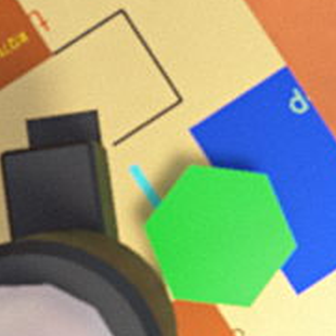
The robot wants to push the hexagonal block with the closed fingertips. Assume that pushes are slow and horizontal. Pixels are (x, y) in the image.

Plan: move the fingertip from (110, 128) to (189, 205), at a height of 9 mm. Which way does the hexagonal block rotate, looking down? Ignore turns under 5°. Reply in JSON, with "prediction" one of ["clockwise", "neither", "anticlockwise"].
{"prediction": "neither"}
